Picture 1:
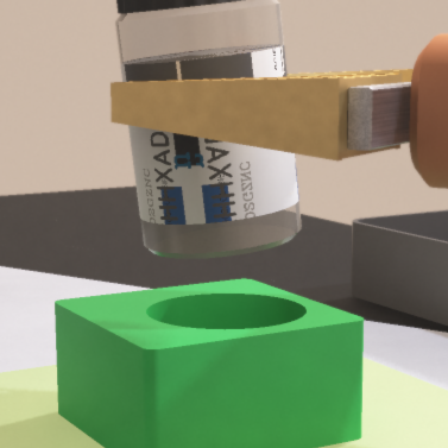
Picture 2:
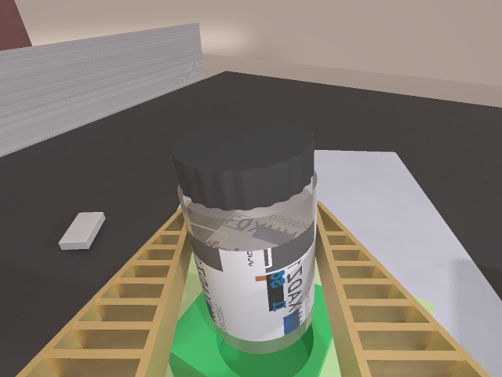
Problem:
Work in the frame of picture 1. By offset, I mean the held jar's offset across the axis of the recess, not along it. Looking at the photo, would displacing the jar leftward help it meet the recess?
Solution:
No

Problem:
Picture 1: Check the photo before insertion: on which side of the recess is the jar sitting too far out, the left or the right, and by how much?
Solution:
The left, 1 mm

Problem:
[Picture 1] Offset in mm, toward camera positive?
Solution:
2 mm

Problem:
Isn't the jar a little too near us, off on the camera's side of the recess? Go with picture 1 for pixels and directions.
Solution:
Yes

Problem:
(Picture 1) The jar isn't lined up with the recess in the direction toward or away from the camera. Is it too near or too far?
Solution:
Too near

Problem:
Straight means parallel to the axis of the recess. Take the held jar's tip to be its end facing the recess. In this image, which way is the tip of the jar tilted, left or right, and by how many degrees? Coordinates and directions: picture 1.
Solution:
Right, 6 degrees

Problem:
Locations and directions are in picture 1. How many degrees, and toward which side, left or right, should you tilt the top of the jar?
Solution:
6 degrees, right

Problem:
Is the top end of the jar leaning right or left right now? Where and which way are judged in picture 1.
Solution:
Left

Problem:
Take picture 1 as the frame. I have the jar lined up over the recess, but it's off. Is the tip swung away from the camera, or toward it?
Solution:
Away from the camera.

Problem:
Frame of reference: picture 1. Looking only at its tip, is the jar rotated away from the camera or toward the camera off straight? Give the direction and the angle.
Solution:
Away from the camera, 2°
